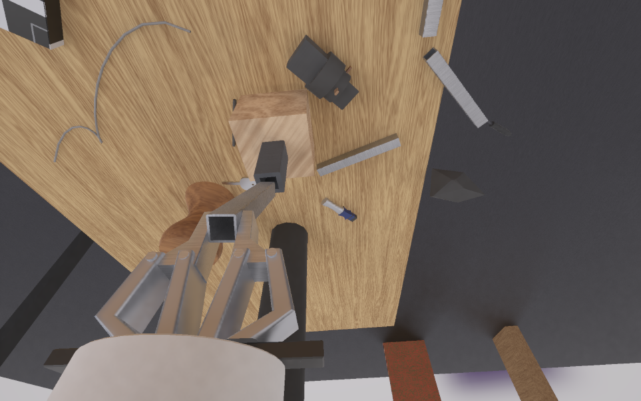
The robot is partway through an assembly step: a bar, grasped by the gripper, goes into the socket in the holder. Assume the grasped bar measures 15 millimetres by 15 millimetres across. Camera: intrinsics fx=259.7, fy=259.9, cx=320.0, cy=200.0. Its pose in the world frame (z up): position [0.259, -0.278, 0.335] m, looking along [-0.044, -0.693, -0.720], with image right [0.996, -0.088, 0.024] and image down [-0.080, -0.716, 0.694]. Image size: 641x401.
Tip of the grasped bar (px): x=267, y=189
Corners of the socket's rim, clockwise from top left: x=259, y=177, x=275, y=176, x=279, y=188, x=263, y=190
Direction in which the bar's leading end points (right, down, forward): [-0.02, -0.20, 0.98]
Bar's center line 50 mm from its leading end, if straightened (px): x=260, y=228
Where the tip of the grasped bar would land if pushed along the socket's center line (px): x=268, y=182
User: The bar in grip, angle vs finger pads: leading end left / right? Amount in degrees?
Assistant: 0°
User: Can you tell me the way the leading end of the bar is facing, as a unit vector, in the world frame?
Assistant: [-0.04, -0.53, -0.84]
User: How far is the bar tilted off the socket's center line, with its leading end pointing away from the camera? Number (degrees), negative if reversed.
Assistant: +31
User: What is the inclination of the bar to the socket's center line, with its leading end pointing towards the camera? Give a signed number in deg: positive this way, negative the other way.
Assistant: -31
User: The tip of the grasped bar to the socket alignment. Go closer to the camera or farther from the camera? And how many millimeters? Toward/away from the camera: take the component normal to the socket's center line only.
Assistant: Farther, 1.9 mm
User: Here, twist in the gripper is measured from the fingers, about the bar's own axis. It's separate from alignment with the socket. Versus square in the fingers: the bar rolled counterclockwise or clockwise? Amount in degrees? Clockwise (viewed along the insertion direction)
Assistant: Clockwise, 2°
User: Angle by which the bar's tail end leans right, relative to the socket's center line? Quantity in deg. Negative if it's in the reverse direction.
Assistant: -8
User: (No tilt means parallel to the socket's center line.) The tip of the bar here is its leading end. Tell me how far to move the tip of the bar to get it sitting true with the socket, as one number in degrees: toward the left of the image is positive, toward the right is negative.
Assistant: 8°
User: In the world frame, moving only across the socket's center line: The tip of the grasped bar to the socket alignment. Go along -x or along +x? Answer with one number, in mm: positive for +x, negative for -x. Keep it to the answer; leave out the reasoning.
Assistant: +0.1
